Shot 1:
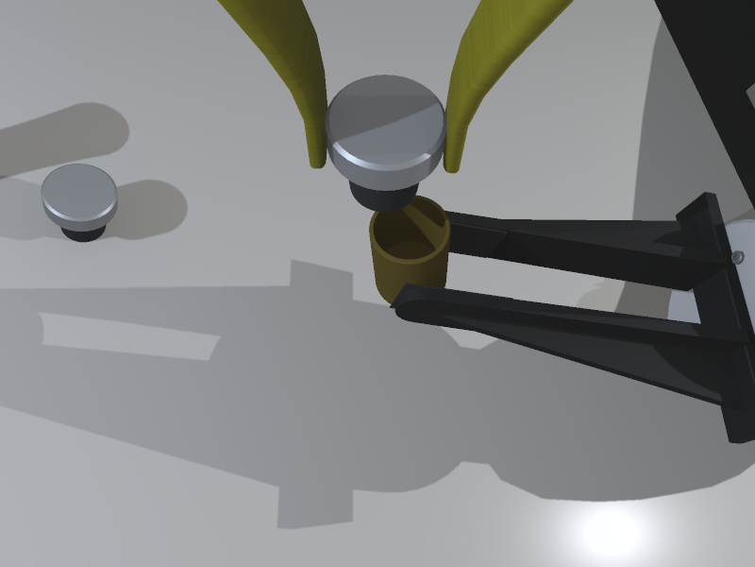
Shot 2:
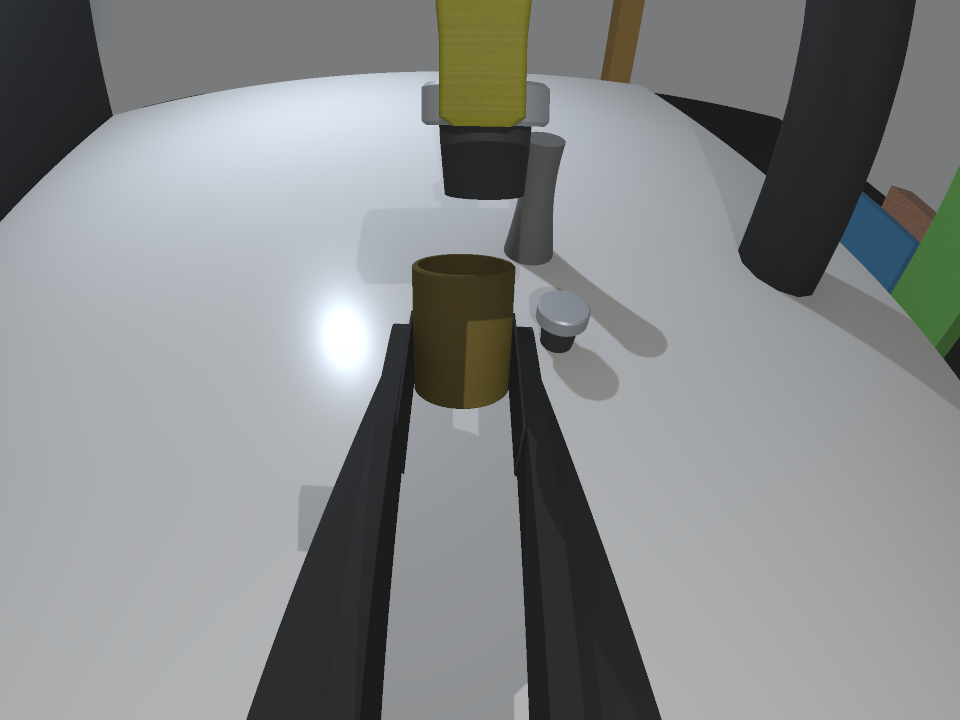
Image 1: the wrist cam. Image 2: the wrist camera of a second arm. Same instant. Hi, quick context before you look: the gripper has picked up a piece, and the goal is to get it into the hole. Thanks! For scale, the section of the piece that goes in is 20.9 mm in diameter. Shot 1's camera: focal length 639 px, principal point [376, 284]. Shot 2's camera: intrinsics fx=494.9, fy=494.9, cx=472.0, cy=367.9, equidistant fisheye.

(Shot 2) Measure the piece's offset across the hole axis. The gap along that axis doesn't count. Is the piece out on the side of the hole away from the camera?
Yes

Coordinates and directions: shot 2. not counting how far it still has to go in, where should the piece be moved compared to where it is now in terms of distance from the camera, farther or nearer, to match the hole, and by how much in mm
nearer, 6.9 mm

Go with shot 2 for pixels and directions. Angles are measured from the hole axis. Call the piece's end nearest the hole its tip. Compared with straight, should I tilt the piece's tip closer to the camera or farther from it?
Closer to the camera.
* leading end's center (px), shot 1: [384, 183]
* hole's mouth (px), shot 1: [409, 227]
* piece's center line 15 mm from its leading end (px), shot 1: [385, 148]
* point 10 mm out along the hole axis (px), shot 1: [409, 208]
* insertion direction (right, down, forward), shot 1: [0.06, 0.45, 0.89]
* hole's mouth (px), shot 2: [463, 263]
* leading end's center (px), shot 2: [484, 193]
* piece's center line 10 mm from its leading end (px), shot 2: [485, 152]
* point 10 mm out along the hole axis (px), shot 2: [464, 221]
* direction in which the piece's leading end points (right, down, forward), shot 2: [-0.01, 0.88, 0.48]
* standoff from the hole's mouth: 16.0 mm
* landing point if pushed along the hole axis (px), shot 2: [482, 258]
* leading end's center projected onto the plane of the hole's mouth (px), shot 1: [386, 215]

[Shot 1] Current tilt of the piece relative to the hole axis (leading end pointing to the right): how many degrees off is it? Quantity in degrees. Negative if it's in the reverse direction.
-4

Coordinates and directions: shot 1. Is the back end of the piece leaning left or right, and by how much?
Right, 4°
